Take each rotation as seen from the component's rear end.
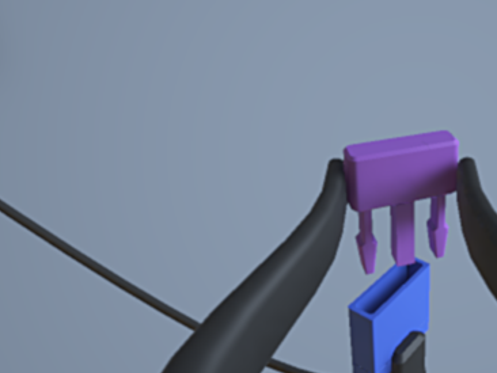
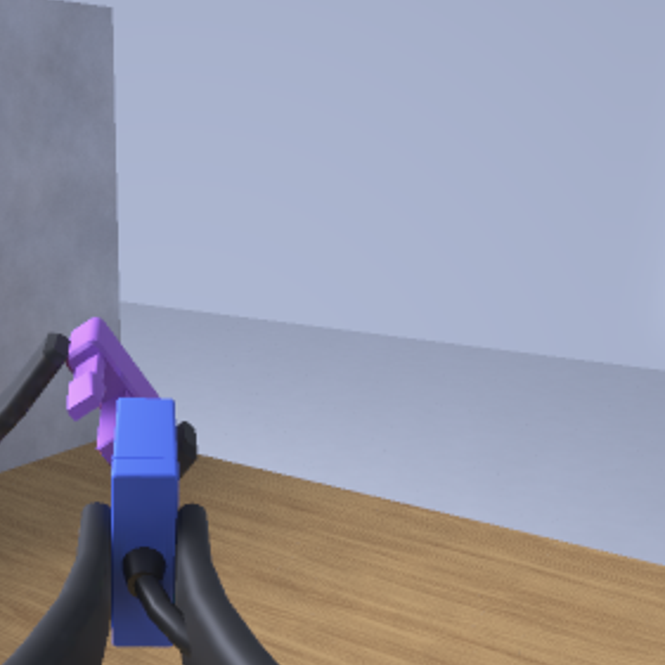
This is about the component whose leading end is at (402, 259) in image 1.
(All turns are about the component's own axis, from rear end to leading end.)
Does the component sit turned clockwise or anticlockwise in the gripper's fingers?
anticlockwise
